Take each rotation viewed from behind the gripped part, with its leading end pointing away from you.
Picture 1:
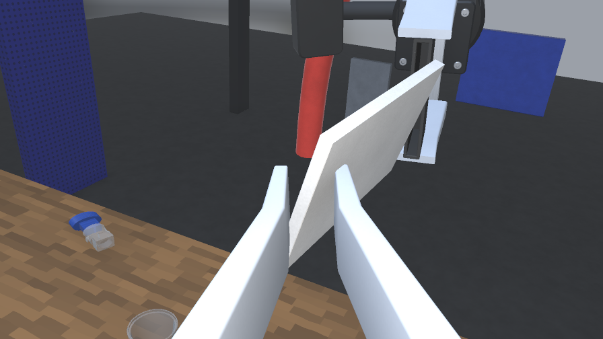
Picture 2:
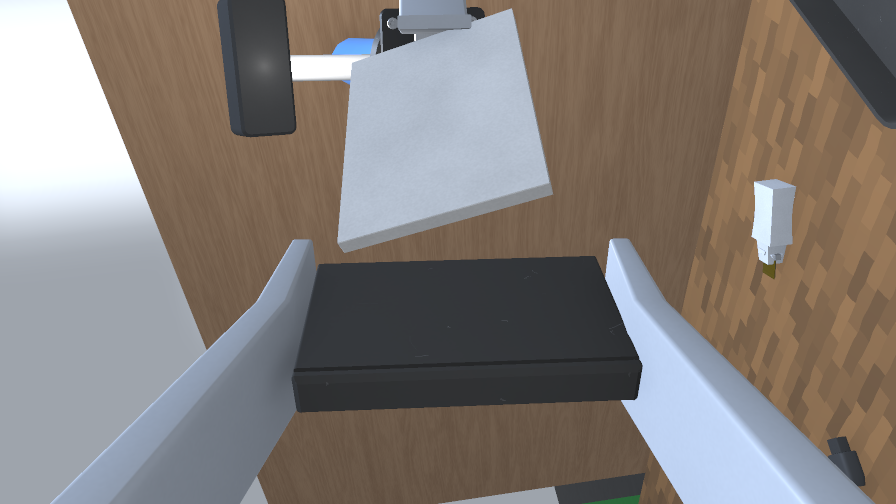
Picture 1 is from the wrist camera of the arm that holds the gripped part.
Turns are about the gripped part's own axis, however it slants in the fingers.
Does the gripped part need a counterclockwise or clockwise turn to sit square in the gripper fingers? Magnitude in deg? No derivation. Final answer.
Counterclockwise, 20 deg

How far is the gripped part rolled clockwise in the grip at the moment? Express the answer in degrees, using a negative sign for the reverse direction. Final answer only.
+20
